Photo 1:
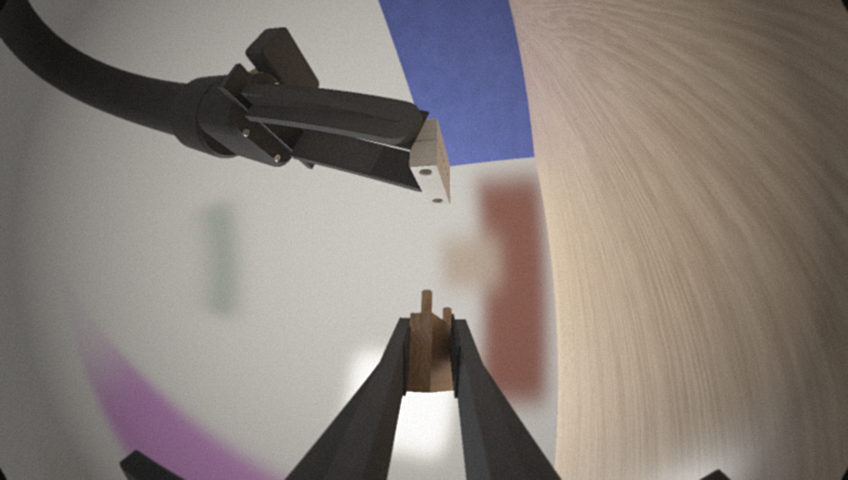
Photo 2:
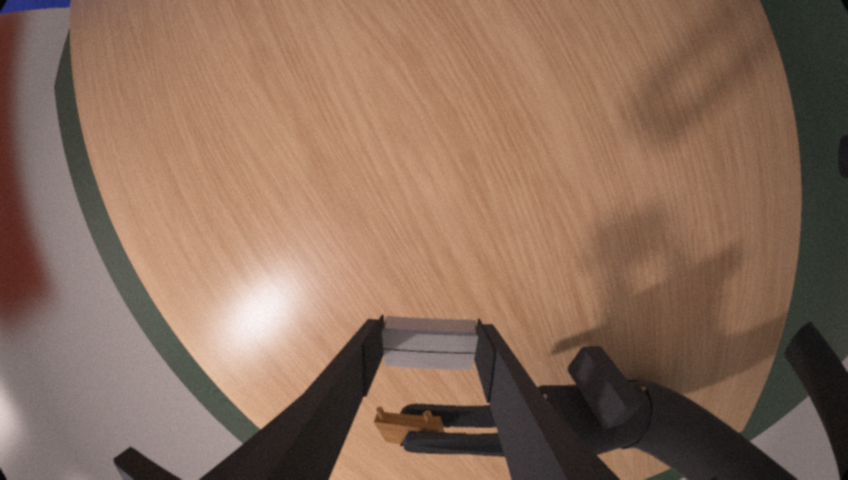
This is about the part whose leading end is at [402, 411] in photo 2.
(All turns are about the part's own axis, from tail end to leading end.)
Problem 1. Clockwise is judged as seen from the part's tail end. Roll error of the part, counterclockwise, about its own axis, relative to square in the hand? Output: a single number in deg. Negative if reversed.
18.5
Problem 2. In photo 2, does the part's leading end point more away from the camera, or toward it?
Toward
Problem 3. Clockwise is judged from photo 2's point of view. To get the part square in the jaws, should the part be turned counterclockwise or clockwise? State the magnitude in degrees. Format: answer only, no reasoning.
Counterclockwise, 18.5 degrees
